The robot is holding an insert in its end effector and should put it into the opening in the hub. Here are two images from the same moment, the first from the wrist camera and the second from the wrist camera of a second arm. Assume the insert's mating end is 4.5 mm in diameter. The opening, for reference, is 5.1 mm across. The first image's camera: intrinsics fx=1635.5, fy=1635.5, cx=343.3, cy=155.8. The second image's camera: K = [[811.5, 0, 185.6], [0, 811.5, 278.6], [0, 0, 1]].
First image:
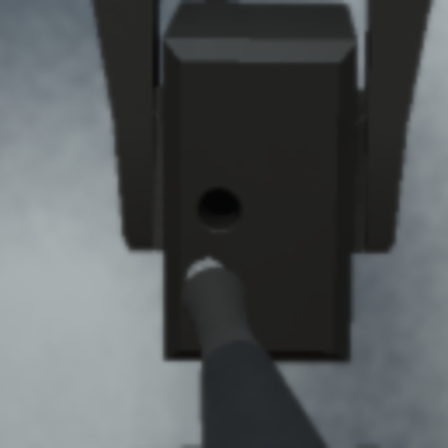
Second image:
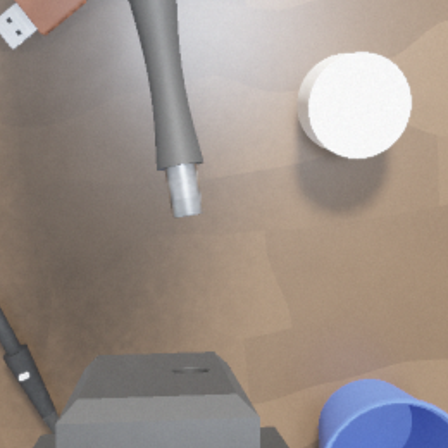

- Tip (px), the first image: (207, 278)
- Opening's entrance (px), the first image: (219, 210)
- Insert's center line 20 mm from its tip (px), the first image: (226, 340)
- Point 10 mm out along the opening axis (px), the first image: (215, 233)
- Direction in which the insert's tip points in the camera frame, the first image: [-0.17, -0.22, 0.96]
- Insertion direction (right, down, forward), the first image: [-0.03, -0.23, 0.97]
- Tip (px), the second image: (188, 215)
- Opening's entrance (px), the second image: (190, 370)
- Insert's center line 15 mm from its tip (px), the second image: (170, 107)
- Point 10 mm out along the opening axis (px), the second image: (188, 297)
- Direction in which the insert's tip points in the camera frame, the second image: [0.16, 0.98, 0.06]
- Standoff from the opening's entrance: 21.1 mm
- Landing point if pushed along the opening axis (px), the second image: (192, 368)
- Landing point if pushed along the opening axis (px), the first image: (216, 225)
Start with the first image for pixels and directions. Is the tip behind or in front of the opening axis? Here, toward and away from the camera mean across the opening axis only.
Behind
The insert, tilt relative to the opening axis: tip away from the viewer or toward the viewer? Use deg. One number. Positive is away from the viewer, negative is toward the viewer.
2
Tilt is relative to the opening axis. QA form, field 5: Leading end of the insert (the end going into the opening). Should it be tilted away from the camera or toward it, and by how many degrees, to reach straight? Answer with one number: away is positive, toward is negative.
-2°
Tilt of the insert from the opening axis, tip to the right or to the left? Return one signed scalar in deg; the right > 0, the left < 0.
-8
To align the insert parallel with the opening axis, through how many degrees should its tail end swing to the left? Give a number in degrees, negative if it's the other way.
8
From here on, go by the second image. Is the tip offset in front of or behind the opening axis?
Behind
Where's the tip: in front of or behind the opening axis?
Behind
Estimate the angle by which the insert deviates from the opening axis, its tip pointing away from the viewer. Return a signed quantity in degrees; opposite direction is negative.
1
